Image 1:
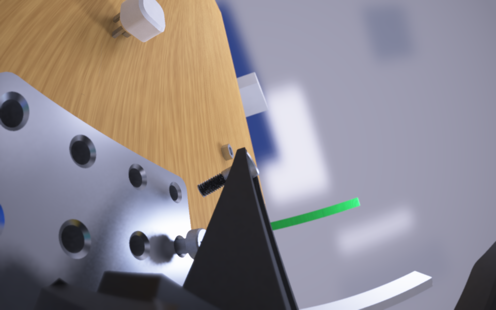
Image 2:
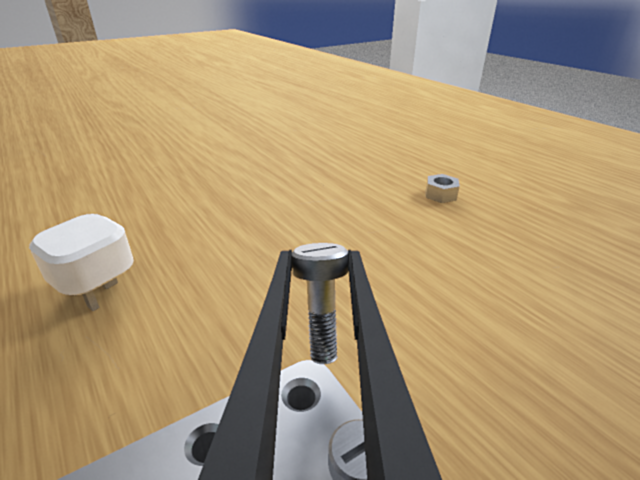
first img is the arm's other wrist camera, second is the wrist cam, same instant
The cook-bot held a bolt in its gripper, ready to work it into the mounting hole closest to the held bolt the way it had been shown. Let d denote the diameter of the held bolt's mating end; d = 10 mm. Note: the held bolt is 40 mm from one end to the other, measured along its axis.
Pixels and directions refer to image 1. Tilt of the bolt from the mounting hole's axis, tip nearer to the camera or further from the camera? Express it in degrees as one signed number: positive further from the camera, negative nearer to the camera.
-15
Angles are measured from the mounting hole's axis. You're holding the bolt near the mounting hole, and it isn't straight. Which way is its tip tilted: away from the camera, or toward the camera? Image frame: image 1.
toward
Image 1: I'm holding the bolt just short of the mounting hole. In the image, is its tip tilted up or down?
Down
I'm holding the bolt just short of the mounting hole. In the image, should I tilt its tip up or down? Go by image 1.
Up
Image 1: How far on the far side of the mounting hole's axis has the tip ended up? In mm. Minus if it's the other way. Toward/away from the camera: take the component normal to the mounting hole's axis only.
+9.1
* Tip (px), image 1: (200, 191)
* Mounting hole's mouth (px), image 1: (175, 192)
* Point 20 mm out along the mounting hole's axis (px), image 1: (201, 185)
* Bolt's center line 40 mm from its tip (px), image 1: (252, 162)
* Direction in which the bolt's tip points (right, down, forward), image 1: [-0.87, 0.49, -0.09]
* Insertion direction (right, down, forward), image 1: [-0.94, 0.28, 0.19]
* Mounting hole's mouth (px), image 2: (301, 394)
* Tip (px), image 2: (323, 357)
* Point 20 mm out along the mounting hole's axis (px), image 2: (299, 357)
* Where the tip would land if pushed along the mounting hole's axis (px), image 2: (323, 382)
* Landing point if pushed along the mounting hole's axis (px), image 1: (183, 195)
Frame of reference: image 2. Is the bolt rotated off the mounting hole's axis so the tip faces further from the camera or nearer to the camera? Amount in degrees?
Nearer, 20°
